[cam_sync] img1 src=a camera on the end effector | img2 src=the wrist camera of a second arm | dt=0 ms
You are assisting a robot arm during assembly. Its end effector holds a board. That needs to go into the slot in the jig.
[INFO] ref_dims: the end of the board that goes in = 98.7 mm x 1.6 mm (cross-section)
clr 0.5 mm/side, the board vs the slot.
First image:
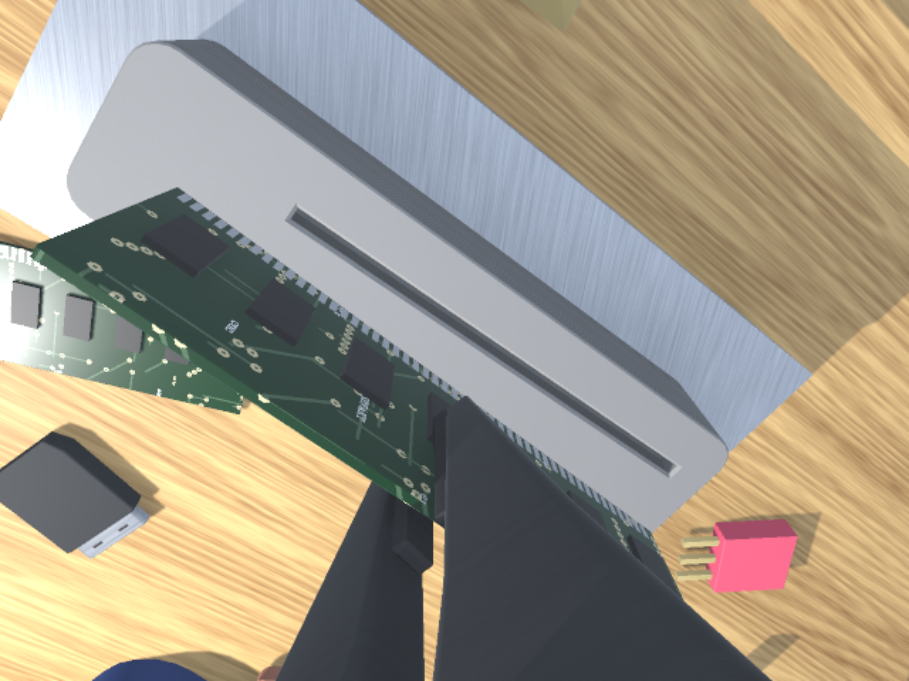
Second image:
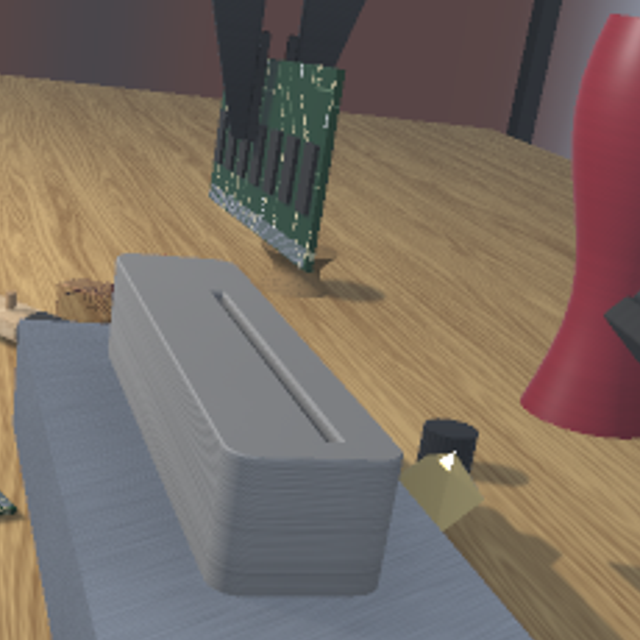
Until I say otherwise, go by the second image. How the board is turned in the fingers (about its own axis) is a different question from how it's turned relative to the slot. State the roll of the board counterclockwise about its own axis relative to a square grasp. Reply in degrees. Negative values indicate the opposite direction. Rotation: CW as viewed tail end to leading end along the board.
10
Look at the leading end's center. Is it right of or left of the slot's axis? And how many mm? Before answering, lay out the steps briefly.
Leading end at (251, 229), slot at (266, 353)
Gap along the axis ≈ 23.8 mm
Pushed straight in, it lands at (238, 330)
Its miss has a component of 31.1 px left
Scale that way ≈ 4.41 px/mm
Offset = 31.1 / 4.41 = 7.1 mm
Final answer: Left, 7.1 mm
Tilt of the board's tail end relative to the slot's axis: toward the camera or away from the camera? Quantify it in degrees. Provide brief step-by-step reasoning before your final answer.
If it were straight, the board would be seen about 78° from end-on
It's seen about 83° from end-on
Its tail end leans 83 - 78 = 5° away from the camera, so its leading end points toward the camera
Final answer: Away, 5°
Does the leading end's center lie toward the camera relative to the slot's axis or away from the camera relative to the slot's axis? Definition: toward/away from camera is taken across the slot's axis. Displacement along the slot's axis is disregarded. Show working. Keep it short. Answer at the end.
The second image: leading end at (251, 229), slot at (266, 353)
The first image: leading end at (438, 382), slot at (505, 357)
Let g be the gap along the axis, d the offset away from the second image's camera, and s the offset to the right in the second image
s ≈ -7.1 mm
In the second image it looks 27.1 mm out along the axis: 0.96 g + 0.29 d = 27.1
In the first image it looks 0.9 mm out along the axis: 0.47 g - 0.83 d - 0.3 s = 0.9
Solving: g = 23.7 mm, d = 14.9 mm
Final answer: Away
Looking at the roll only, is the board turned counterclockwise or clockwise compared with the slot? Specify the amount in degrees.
Clockwise, 2°
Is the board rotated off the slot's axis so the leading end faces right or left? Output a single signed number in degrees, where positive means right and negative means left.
-1
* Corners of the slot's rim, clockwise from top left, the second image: (214, 293), (224, 293), (338, 437), (325, 436)
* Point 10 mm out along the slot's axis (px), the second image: (272, 310)
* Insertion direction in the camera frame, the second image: [-0.13, 0.91, 0.39]
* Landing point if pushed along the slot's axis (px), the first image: (434, 324)
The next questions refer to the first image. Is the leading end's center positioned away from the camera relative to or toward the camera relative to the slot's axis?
Toward
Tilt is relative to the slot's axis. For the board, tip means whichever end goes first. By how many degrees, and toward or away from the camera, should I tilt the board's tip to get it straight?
4 degrees, toward the camera.
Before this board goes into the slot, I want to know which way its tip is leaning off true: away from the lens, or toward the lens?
Away from the lens
